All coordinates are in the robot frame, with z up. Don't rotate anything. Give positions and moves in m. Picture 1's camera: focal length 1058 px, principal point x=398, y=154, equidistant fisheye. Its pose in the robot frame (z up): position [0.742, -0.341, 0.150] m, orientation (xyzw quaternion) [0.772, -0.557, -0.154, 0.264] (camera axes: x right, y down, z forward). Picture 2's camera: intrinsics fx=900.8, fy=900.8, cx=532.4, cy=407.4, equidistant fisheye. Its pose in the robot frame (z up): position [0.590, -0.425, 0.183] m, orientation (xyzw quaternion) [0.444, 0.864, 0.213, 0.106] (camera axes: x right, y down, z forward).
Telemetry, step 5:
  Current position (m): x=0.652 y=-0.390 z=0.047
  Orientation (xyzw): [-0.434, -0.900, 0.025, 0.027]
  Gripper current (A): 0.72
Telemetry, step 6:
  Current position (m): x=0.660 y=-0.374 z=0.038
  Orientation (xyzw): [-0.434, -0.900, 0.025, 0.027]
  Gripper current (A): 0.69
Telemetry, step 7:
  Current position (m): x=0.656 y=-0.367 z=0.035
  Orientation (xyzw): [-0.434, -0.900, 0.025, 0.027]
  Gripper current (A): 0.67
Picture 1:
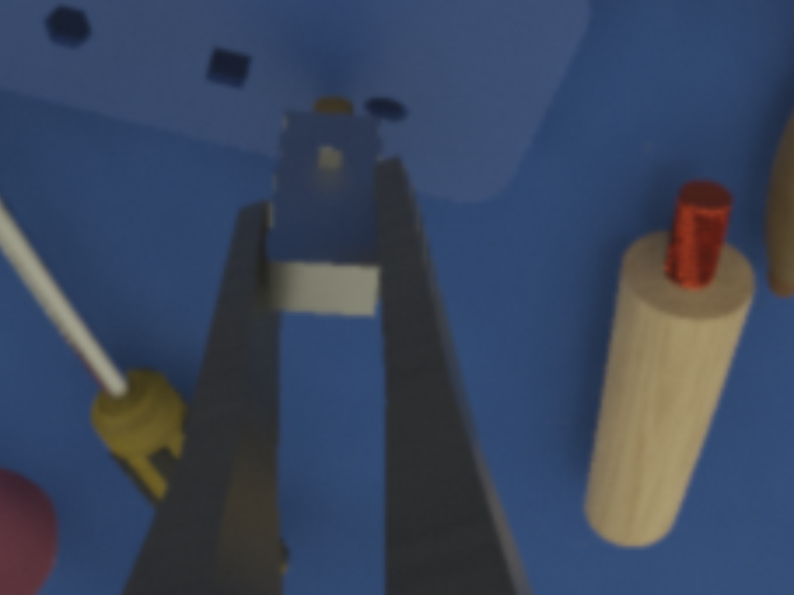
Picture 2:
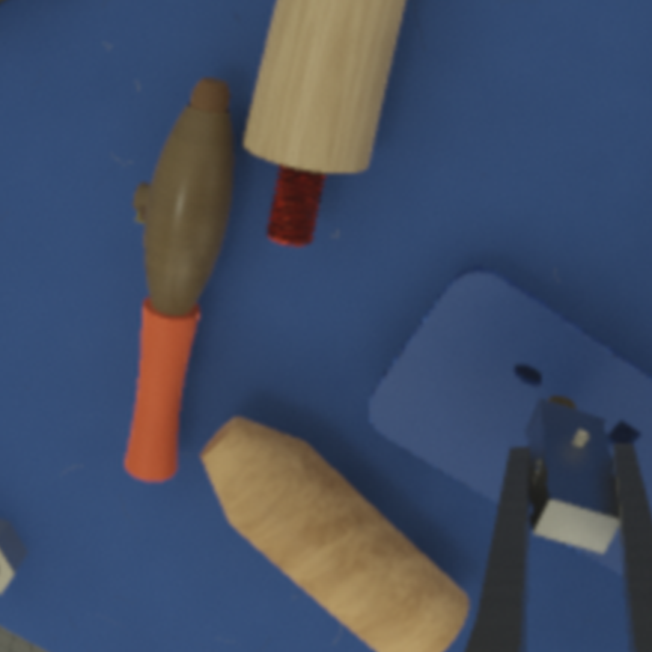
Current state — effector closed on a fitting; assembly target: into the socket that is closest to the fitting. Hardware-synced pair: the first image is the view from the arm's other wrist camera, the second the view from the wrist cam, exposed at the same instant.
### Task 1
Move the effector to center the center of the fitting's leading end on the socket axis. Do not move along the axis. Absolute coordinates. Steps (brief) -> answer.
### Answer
Now at x=0.656 y=-0.367 z=0.035
Move by x=0.000 y=-0.009 z=0.000
x: 0.656 + 0.000 = 0.656
y: -0.367 - 0.009 = -0.376
z: 0.035 + 0.000 = 0.035
So: x=0.656 y=-0.376 z=0.035
